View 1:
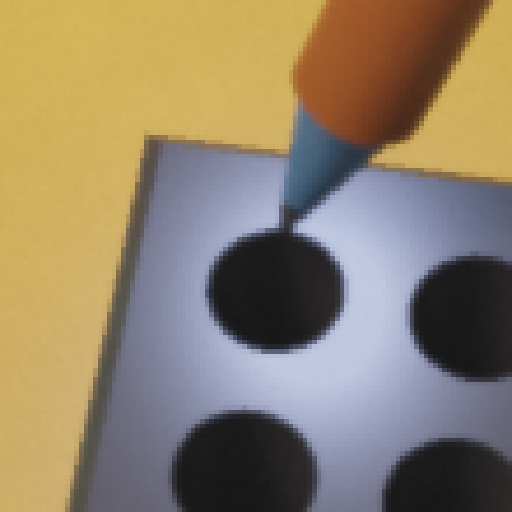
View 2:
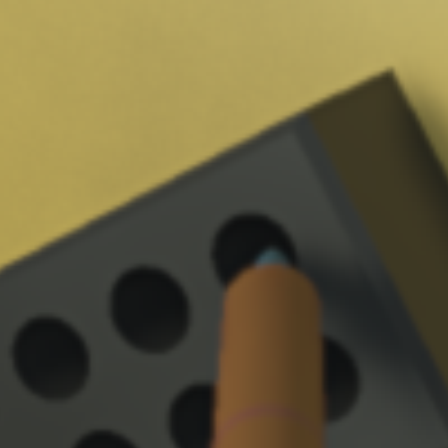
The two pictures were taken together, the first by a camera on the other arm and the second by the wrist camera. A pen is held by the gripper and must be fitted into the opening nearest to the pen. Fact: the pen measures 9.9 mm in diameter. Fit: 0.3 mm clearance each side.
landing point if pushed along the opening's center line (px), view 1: (283, 245)
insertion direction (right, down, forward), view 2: [0.38, -0.15, 0.91]
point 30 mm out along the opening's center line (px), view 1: (274, 67)
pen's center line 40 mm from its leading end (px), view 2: (269, 427)

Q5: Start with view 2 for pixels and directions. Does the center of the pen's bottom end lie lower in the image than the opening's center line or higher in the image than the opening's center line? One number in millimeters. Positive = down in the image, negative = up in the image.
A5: -1.9

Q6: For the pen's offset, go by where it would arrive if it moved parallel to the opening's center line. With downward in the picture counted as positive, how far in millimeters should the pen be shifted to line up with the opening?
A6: +1.9 mm

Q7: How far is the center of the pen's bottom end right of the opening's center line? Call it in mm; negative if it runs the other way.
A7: 3.3
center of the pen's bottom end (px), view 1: (283, 228)

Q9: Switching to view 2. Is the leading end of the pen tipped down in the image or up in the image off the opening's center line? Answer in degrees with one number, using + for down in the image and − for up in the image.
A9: -8.4

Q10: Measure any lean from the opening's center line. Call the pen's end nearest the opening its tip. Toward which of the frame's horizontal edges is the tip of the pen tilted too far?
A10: Toward the top edge
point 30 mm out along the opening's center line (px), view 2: (135, 332)
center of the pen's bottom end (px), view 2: (273, 250)
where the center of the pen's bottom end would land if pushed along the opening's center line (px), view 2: (281, 244)

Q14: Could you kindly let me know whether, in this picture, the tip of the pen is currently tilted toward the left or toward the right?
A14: The tip is tilted toward the left.

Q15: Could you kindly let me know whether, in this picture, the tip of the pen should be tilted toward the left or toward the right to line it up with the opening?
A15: The tip should be tilted toward the right.
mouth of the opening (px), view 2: (254, 258)
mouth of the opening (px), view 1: (276, 290)

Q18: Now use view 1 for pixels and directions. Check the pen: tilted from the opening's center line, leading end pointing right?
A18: no

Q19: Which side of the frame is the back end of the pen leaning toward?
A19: Right
